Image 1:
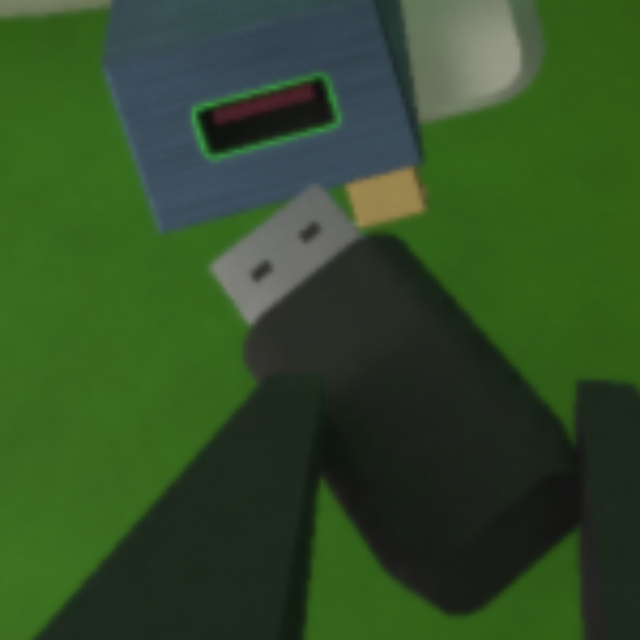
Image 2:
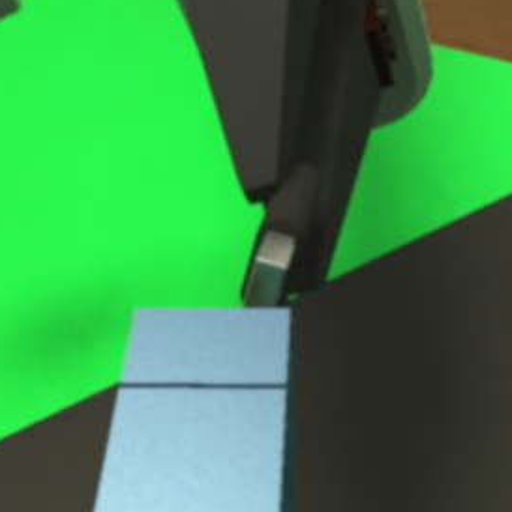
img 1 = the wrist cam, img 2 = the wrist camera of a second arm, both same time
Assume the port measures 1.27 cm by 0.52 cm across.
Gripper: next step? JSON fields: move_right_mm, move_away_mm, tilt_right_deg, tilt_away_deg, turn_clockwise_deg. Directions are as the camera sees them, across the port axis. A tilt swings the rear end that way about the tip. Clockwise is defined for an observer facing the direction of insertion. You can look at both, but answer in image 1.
{"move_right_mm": -0.7, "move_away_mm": -4.4, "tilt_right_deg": -20, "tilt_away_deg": 1, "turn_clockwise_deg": 16}
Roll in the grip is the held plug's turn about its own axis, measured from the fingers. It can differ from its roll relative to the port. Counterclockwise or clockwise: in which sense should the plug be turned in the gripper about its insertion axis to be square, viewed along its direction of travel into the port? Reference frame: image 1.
Clockwise
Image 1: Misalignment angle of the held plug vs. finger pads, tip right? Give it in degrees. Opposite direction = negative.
-26
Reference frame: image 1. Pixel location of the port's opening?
(266, 116)
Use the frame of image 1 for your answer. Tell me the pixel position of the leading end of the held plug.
(275, 238)
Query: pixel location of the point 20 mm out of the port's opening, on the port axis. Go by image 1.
(266, 225)
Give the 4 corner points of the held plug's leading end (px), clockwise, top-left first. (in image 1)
(208, 264), (316, 179), (340, 212), (234, 297)
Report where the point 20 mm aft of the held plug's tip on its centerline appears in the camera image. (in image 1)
(363, 351)
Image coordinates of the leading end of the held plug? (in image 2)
(260, 300)
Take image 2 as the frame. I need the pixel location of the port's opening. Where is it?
(220, 379)
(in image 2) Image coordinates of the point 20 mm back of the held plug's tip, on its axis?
(278, 251)
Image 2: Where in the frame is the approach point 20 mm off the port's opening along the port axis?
(232, 278)
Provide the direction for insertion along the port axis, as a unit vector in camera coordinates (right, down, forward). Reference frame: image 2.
[-0.02, 0.70, -0.71]
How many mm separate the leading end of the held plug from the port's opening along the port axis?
14.8 mm
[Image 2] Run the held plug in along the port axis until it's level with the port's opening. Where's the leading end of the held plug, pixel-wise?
(254, 377)
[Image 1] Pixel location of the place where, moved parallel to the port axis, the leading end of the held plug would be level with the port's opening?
(274, 157)
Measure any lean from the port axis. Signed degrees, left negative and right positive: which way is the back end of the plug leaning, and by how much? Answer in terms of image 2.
+6°
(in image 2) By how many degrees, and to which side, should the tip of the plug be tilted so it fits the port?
6° to the right
